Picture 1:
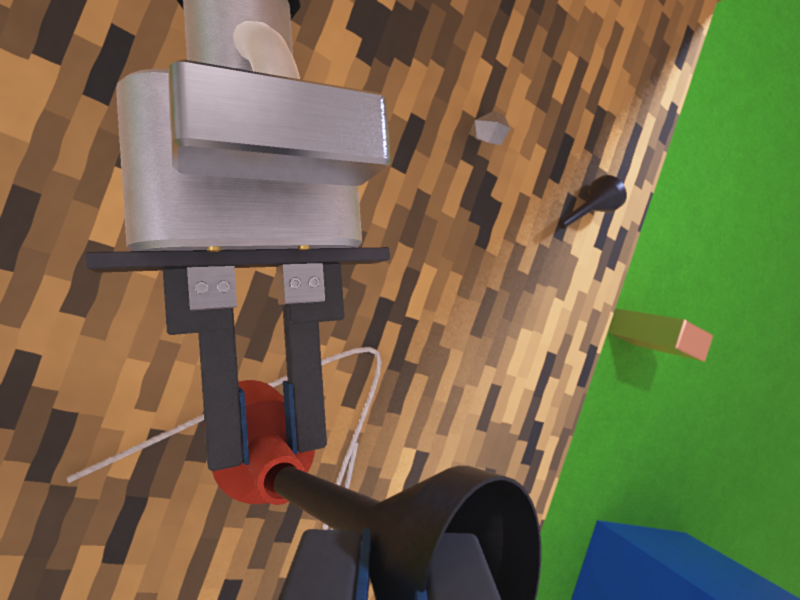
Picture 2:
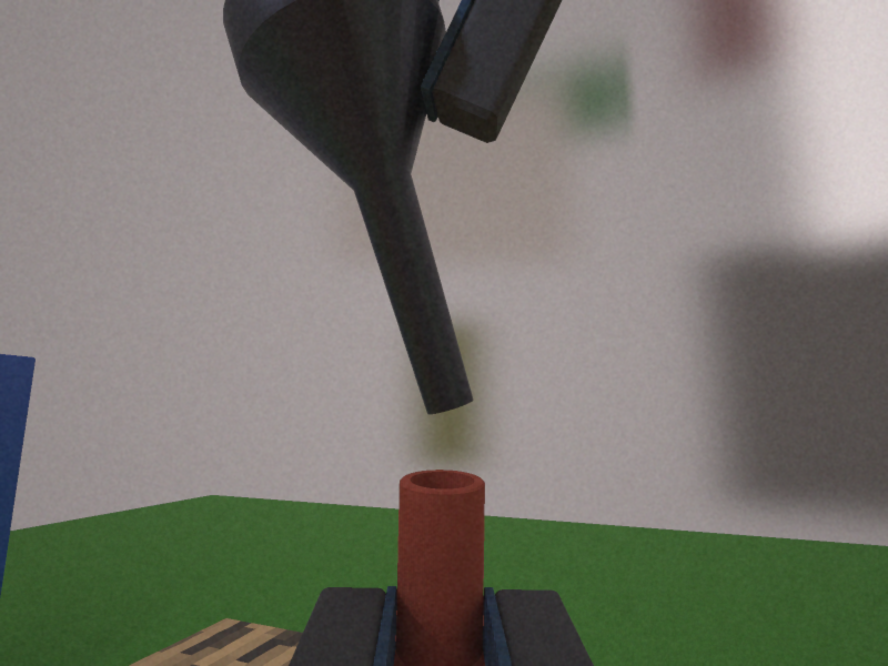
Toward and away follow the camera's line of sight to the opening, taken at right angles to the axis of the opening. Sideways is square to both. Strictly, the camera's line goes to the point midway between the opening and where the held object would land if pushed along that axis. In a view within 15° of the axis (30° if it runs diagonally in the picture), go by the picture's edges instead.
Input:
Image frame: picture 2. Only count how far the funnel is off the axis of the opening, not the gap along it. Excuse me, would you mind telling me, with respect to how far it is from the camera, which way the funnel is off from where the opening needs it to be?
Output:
Too near the camera
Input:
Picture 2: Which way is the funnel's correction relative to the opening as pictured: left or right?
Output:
Left
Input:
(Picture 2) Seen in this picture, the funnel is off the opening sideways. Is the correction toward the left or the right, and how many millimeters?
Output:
Toward the left, 1 mm
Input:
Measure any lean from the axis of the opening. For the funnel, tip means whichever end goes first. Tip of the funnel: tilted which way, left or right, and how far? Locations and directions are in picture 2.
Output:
18° to the right
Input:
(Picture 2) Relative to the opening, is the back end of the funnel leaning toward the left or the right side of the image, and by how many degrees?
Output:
Toward the left side, 18 degrees
